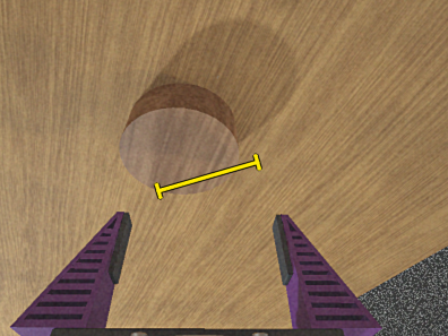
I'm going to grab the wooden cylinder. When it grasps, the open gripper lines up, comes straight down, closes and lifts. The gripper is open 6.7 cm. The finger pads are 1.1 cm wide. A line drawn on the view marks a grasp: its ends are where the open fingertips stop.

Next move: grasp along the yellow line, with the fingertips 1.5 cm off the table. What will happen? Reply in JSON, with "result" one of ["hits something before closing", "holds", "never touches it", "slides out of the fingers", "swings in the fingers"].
{"result": "slides out of the fingers"}
